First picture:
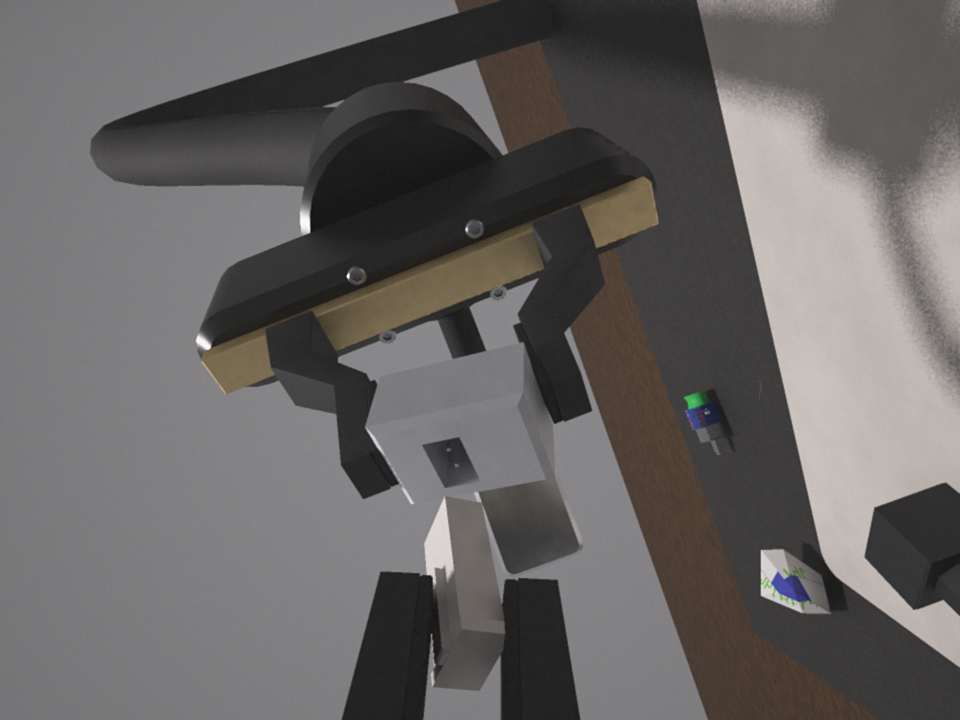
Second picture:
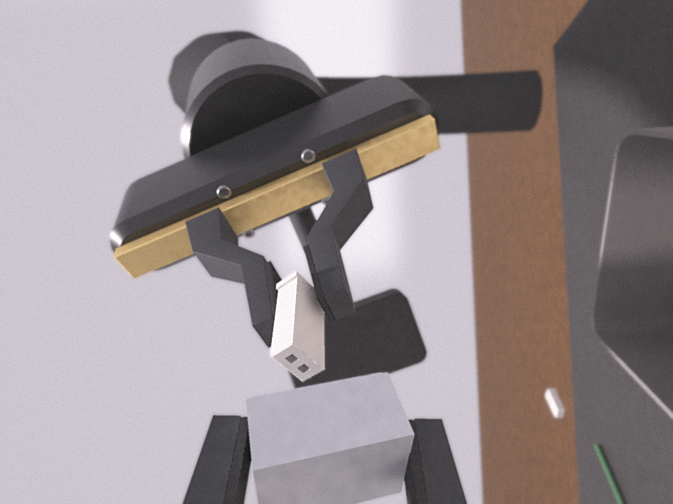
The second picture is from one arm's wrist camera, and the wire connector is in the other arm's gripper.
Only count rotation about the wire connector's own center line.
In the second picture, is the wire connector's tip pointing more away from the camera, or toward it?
toward

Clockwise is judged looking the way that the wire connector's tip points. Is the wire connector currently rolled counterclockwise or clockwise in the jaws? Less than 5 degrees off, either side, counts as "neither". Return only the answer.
clockwise

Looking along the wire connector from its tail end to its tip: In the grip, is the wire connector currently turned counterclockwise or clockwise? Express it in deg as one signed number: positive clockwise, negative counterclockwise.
18

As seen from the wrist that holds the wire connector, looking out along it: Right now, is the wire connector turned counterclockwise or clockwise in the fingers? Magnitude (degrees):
clockwise, 18 degrees

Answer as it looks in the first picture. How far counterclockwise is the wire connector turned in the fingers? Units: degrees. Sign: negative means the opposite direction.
-18
